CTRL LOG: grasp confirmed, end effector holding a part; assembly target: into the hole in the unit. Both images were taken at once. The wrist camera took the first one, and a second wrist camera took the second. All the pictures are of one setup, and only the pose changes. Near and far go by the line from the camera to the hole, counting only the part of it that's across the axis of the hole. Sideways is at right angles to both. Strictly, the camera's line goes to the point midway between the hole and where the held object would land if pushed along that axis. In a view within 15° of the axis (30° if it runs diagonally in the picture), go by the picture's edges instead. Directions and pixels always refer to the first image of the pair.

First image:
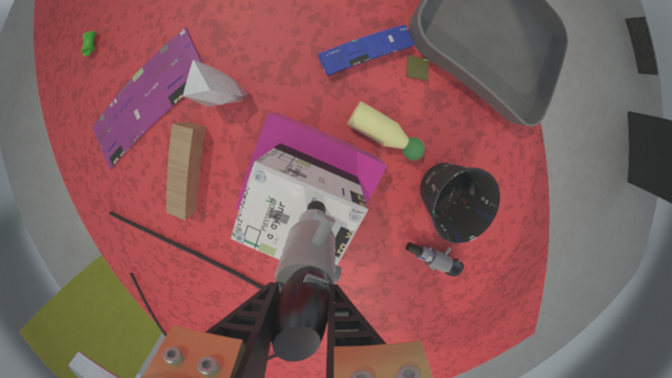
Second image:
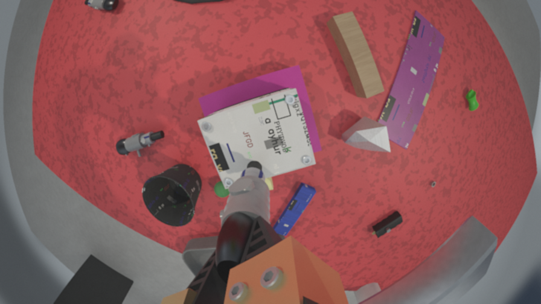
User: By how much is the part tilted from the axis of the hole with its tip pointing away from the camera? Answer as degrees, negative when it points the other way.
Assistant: 0

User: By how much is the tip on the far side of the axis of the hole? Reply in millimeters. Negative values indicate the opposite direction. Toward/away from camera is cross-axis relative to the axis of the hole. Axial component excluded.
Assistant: 0.0
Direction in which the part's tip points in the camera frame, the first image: [0.00, -0.31, 0.95]
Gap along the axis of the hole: 0.2 mm

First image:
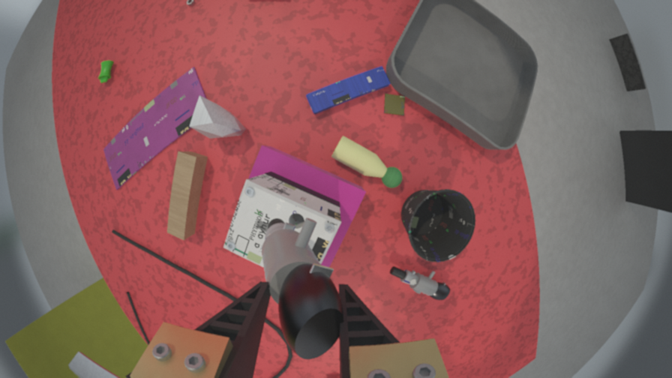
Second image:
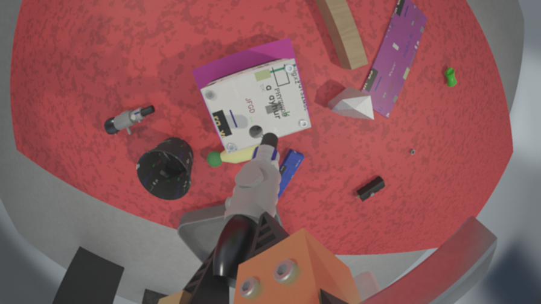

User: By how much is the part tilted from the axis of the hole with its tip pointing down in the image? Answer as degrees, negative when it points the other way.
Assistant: -2

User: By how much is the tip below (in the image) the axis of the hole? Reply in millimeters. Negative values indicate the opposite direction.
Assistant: -2.5
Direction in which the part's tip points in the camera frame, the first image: [-0.33, -0.16, 0.93]
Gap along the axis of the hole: 20.9 mm

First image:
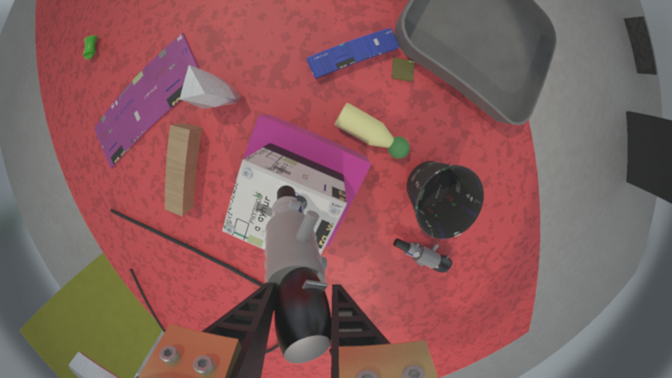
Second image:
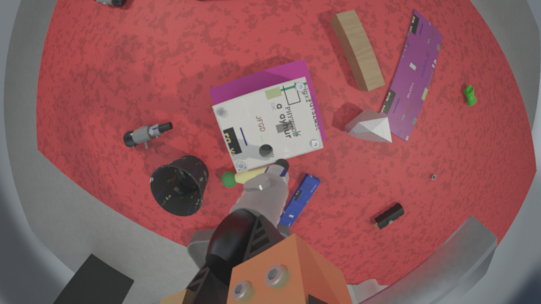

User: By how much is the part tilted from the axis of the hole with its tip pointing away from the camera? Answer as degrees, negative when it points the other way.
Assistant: -3

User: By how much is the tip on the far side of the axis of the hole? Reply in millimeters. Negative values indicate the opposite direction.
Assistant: -7.8
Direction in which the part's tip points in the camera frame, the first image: [-0.21, -0.45, 0.87]
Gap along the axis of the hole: 13.0 mm
